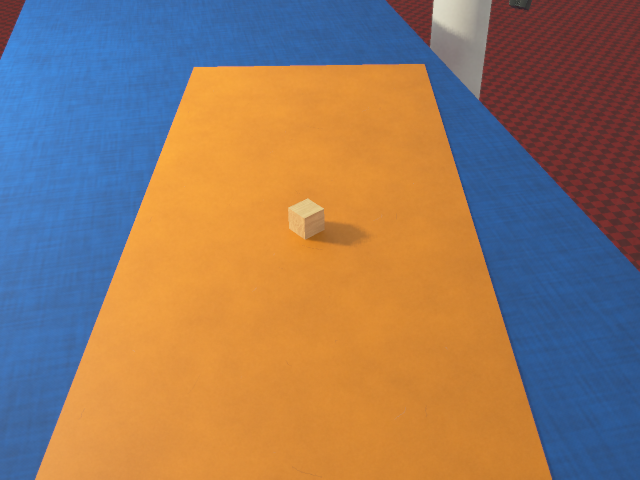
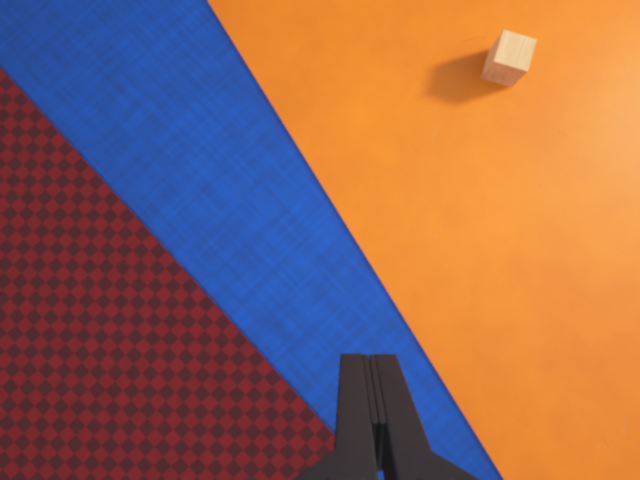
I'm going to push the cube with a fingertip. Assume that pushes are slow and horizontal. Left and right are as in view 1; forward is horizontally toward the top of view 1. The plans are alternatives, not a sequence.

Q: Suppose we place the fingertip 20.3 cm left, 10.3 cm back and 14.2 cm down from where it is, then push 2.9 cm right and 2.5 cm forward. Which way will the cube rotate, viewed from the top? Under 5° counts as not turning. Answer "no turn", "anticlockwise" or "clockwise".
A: clockwise

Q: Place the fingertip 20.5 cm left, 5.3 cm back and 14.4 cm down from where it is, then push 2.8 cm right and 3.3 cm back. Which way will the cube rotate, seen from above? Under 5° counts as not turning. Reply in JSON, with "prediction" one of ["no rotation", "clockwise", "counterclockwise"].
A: {"prediction": "counterclockwise"}
